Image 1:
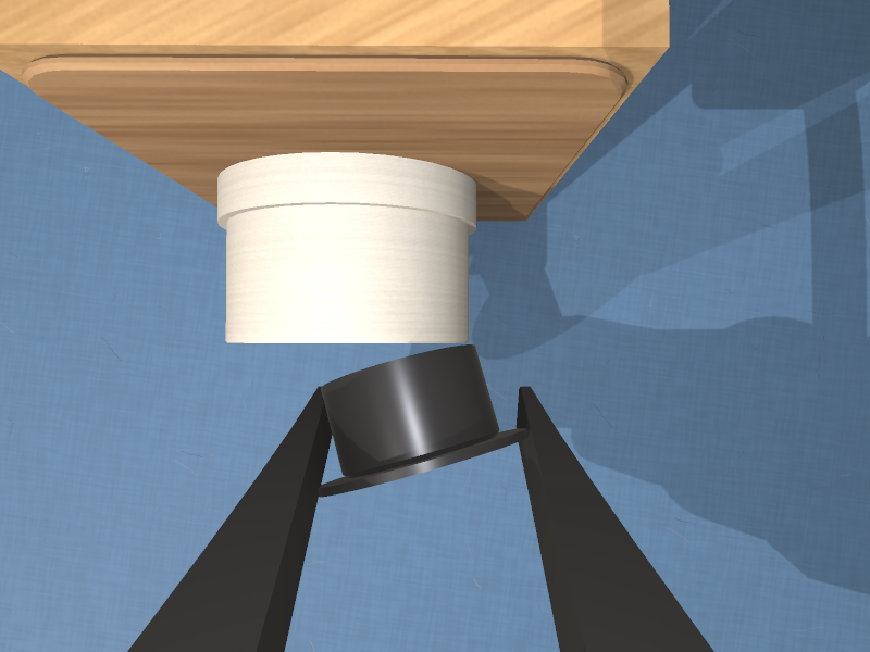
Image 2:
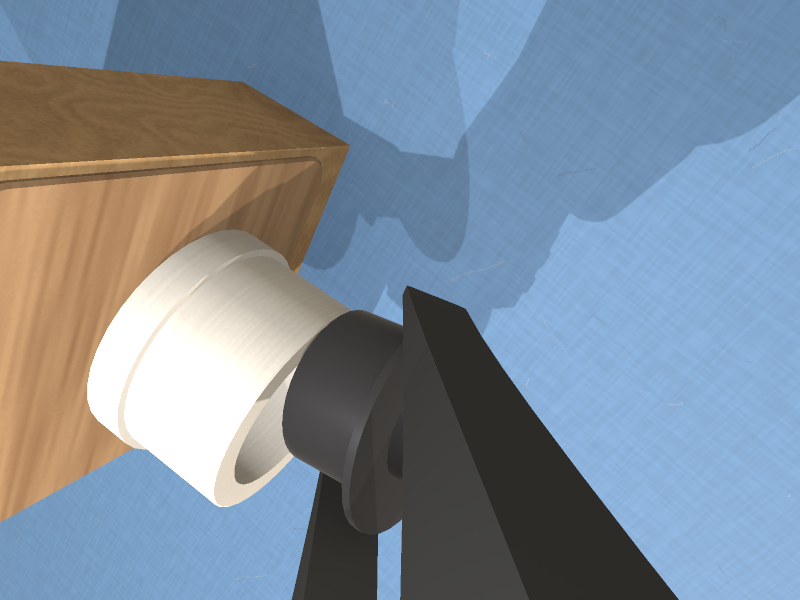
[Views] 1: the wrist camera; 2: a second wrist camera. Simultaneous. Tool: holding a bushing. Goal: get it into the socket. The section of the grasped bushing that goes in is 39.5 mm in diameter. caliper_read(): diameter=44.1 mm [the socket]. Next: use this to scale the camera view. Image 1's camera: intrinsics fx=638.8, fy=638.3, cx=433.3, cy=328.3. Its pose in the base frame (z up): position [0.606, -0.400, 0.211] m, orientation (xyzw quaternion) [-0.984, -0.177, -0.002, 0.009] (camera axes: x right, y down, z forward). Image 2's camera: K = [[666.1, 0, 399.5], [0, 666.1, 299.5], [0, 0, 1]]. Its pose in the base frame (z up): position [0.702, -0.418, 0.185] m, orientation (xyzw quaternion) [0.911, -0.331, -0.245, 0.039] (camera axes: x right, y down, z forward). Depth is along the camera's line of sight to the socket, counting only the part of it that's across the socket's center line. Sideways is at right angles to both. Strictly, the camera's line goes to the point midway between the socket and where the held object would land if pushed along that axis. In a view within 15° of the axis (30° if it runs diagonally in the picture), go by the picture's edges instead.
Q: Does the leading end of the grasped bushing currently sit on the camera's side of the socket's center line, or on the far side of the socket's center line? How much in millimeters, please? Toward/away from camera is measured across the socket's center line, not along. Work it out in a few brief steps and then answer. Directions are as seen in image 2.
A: Image 2: leading end at [337, 385], socket at [295, 410]
Image 1: leading end at [399, 368], socket at [350, 342]
Let g be the gap along the axis, d the offset away from image 2's camera, and s the offset downward in image 2
s ≈ -11.0 mm
In image 2 it looks 4.5 mm out along the axis: 0.96 g + 0.28 d + 0.01 s = 4.5
In image 1 it looks 12.1 mm across the axis (right is positive): -0.49 d - 0.87 s = 12.1
Solving: g = 6.3 mm, d = -5.2 mm
=> 5.2 mm to the camera's side
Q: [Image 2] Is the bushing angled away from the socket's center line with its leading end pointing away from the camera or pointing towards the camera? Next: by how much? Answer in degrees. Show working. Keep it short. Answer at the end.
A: If it were straight, the bushing would be seen about 75° from end-on
It's seen about 60° from end-on
Its rear end leans 75 - 60 = 15° towards the camera, so its leading end points away from the camera
=> 15° away
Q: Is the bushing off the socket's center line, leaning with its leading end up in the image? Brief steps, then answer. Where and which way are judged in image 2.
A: Leading end at [337, 385]
10 mm back along its center line: [369, 401]
If it were straight, that would be at [369, 408]
The difference has a component of 5.8 px up in the image
At about 4.18 px/mm, that's 5.8 / 4.18 = 1.4 mm
Its rear end leans asin(1.4 / 10) = 8° that way, so its leading end points down in the image
=> No
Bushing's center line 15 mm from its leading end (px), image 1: [415, 426]
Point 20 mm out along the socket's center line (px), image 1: [349, 424]
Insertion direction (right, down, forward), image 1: [0.00, -1.00, 0.02]
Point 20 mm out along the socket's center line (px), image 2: [358, 456]
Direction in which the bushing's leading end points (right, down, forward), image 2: [-0.83, -0.31, 0.46]
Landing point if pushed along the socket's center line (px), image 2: [317, 371]
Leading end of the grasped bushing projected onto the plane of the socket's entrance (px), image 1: [399, 342]
